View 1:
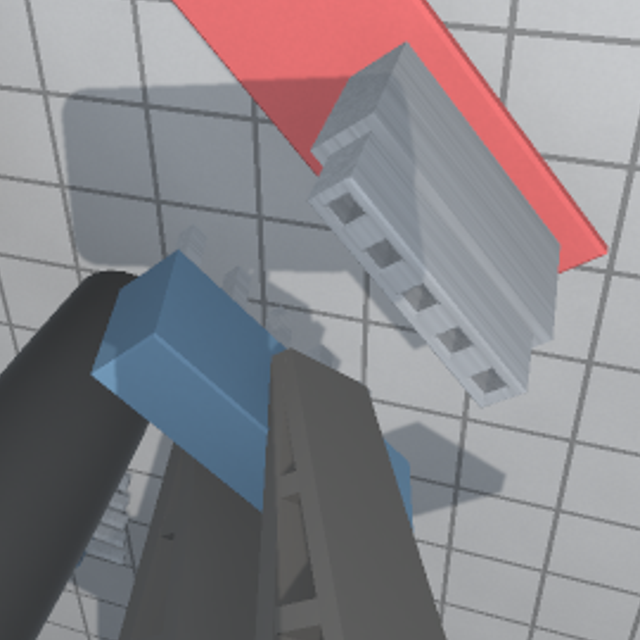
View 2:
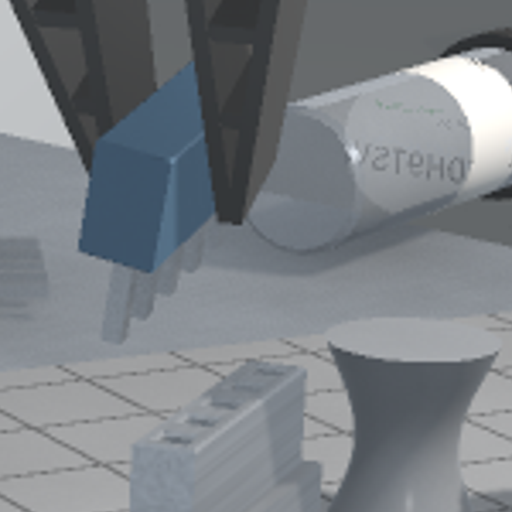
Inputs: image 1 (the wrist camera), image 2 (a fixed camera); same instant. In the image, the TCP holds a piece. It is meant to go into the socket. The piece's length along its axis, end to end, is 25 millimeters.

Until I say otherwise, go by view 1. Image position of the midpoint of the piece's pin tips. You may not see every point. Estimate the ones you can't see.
(279, 315)
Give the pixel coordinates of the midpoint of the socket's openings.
(419, 300)
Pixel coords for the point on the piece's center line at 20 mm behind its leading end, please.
(266, 437)
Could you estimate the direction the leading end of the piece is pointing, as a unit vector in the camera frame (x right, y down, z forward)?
[0.07, -0.53, 0.84]
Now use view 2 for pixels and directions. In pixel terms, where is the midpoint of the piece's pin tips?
(163, 290)
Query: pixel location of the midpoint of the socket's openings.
(222, 402)
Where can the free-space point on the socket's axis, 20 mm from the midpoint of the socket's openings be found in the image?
(231, 230)
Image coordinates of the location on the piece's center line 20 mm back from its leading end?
(192, 132)
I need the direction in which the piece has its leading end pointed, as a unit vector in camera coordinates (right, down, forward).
[-0.13, 0.85, 0.51]
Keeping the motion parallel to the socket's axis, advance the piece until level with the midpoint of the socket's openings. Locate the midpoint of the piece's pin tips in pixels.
(160, 367)
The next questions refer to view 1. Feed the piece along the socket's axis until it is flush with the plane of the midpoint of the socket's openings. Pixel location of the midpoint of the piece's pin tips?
(300, 271)
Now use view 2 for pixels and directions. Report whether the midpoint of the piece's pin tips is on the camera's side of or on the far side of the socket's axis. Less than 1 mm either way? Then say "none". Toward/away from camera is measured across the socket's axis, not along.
Far side
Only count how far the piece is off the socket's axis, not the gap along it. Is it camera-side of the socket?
No.
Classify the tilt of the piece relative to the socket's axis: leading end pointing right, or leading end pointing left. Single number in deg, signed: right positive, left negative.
-7
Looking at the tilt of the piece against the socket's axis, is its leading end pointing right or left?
Left
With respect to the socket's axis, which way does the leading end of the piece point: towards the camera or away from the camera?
Away
